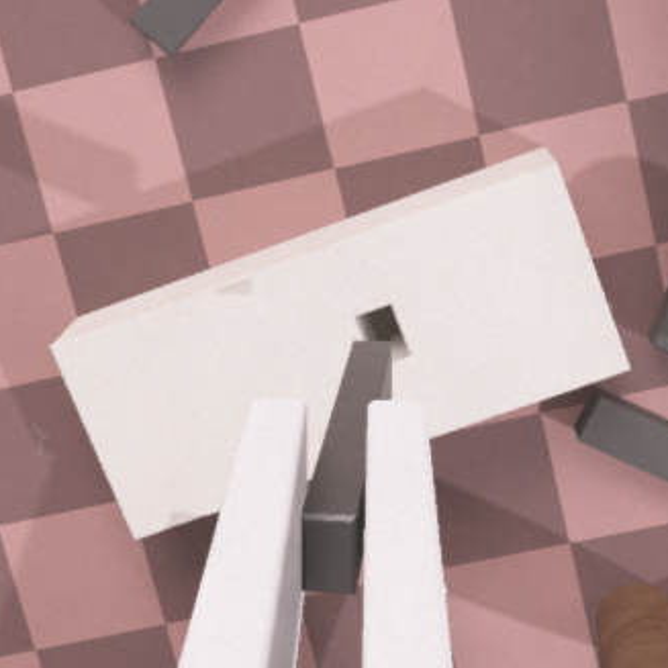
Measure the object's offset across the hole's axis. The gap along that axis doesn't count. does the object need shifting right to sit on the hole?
yes
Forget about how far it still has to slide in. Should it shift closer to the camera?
No
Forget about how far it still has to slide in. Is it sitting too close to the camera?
Yes
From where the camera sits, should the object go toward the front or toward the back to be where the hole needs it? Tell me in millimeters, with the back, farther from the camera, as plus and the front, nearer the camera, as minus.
+1 mm
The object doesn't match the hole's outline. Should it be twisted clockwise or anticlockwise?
anticlockwise
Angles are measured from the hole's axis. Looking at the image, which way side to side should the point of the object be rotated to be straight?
Left
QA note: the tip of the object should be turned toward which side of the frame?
Left
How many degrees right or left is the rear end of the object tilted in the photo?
3° left.
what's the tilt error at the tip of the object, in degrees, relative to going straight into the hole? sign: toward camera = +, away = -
+2°
